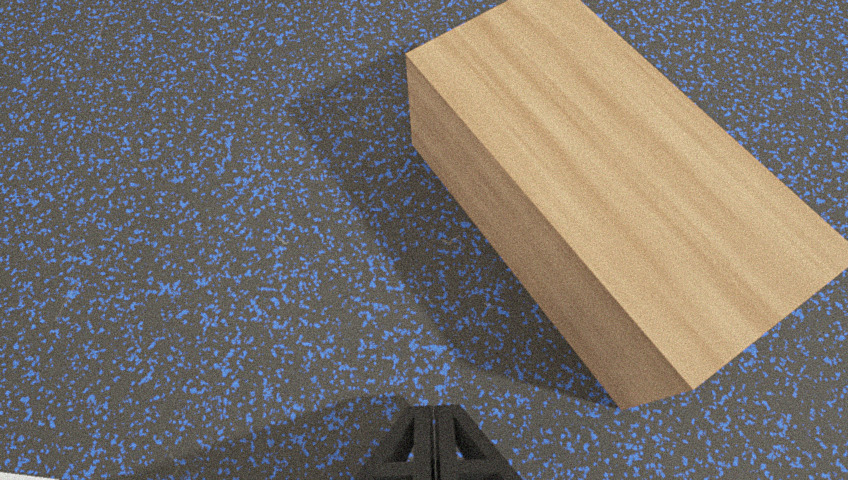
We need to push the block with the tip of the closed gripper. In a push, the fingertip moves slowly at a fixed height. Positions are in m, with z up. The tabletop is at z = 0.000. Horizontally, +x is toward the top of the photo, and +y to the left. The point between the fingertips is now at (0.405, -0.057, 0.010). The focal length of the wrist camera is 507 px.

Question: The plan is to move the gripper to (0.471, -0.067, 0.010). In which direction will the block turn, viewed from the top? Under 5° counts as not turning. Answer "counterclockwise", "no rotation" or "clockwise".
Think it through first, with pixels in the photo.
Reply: The push goes from (433, 416) to (469, 149).
In the photo, it goes mostly up.
The center of mass is at (586, 187). Projected to the push's height, it's at (578, 202).
The push's line passes left of the center of mass.
Pushing up, left of the center of mass, turns it clockwise.
Answer: clockwise

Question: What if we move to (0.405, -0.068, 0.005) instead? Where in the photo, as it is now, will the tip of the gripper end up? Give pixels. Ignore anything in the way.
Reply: (483, 418)
